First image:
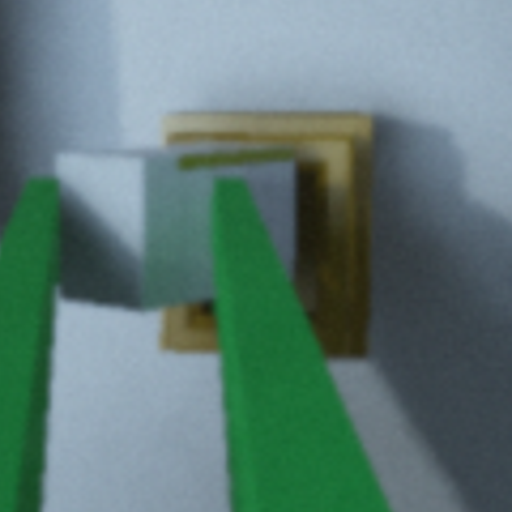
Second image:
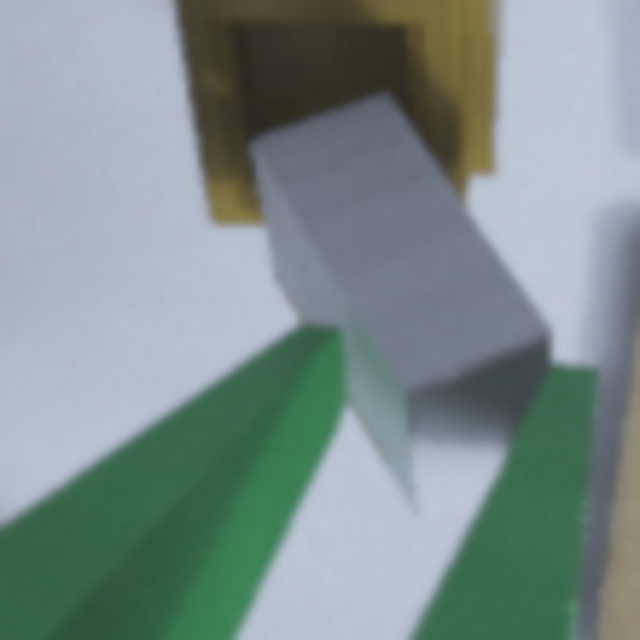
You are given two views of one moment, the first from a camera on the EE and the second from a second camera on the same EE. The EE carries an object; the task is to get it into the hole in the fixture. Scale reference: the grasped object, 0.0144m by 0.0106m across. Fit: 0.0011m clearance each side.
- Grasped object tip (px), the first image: (253, 210)
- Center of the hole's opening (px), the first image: (256, 245)
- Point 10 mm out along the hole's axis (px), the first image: (247, 257)
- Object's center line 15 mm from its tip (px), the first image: (169, 221)
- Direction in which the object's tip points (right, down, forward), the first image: [0.63, -0.05, 0.77]
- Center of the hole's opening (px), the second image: (324, 119)
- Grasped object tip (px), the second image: (326, 184)
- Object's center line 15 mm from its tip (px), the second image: (413, 321)
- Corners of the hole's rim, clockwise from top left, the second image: (226, 32), (406, 35), (416, 199), (250, 196)
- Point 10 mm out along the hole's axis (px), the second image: (310, 218)
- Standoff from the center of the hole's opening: 2.6 mm
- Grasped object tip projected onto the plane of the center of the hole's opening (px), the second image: (330, 160)
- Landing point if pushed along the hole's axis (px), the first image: (256, 208)

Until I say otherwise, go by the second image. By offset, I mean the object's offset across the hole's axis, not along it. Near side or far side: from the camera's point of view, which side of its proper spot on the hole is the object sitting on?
Far side

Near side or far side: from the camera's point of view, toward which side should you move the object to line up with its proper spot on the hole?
Near side

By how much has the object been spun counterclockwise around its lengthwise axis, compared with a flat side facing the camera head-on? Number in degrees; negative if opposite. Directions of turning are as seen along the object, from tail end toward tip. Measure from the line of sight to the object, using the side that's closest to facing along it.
-17

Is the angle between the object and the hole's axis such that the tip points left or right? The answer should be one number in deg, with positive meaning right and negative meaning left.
-28

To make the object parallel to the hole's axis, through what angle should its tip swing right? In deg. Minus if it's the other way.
28

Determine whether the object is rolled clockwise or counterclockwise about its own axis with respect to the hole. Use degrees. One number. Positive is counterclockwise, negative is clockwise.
0
